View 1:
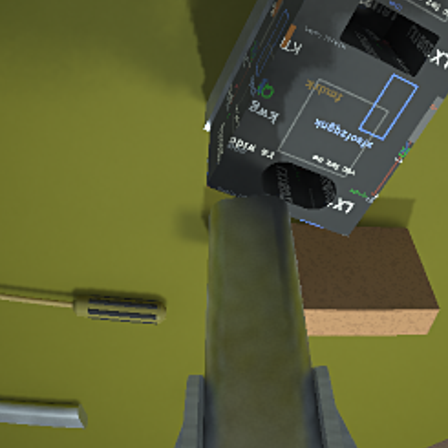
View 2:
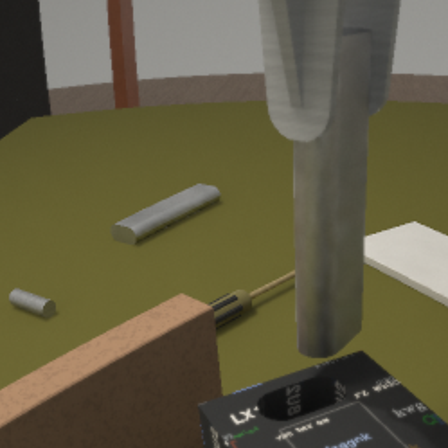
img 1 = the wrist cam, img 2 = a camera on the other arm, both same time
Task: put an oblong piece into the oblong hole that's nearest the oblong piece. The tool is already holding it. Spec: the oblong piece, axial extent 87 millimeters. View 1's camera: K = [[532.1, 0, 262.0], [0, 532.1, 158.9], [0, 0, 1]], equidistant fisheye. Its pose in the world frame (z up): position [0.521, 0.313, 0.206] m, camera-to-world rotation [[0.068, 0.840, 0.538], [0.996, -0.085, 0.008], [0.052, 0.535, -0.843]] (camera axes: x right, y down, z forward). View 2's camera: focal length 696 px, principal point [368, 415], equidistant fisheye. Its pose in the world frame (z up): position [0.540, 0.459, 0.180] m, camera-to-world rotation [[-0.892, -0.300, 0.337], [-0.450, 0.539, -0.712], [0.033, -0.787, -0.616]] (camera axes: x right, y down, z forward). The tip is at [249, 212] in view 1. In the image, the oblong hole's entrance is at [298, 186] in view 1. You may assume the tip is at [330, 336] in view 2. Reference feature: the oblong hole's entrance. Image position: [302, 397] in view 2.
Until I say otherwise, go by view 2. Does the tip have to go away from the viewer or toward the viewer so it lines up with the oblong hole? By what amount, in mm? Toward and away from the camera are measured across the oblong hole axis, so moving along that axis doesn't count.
toward, 14.8 mm
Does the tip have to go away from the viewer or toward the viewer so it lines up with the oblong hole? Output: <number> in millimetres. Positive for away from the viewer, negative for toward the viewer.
-14.8
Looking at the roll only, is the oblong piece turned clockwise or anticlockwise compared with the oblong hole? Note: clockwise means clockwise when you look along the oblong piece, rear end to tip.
anticlockwise
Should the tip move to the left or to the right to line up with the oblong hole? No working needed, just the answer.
left
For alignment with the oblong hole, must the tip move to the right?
no
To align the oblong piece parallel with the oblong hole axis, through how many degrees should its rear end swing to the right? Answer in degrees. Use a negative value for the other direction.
0
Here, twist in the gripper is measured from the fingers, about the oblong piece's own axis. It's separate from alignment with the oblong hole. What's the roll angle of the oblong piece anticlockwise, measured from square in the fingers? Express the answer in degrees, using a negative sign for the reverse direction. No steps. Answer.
0
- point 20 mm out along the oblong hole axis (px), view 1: [306, 224]
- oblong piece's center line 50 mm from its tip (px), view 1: [256, 337]
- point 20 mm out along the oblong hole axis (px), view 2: [300, 337]
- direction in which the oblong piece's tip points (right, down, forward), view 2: [-0.03, 0.79, 0.62]
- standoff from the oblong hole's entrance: 11.1 mm
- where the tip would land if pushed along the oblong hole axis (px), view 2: [330, 367]
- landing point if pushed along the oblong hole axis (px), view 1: [248, 192]
